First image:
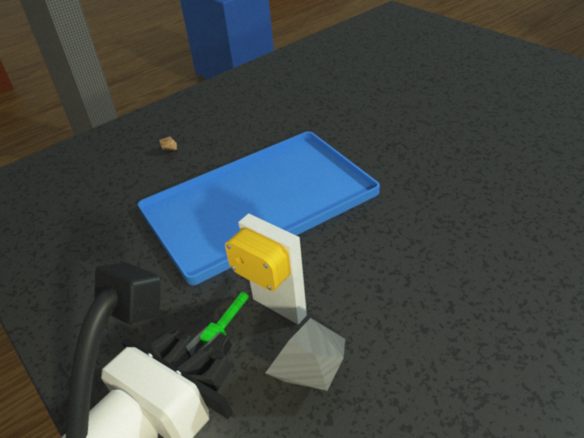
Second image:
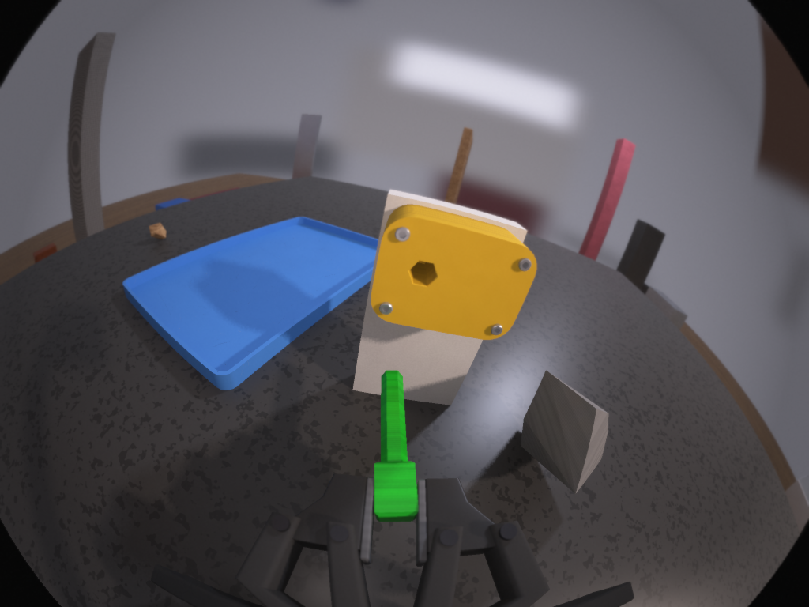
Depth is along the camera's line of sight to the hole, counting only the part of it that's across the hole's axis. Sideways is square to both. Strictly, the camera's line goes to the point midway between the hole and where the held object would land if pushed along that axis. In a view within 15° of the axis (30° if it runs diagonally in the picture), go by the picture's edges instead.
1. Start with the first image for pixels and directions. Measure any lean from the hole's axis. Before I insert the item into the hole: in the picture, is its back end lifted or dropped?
Dropped

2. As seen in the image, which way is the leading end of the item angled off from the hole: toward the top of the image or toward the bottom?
top

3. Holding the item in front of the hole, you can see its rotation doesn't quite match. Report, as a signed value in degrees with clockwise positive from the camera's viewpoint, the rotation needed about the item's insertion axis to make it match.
+10.3 degrees

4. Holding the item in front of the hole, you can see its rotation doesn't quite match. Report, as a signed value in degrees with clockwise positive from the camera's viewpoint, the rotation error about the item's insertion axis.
-10.3 degrees

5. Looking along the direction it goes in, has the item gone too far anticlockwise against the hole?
Yes

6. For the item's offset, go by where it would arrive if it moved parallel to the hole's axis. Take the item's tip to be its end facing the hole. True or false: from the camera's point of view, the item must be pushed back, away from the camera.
False

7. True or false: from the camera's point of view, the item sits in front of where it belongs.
False

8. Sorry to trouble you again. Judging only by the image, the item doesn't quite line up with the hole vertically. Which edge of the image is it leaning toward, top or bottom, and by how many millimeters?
Bottom, 24 mm

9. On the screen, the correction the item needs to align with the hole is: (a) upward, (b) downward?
(a) upward
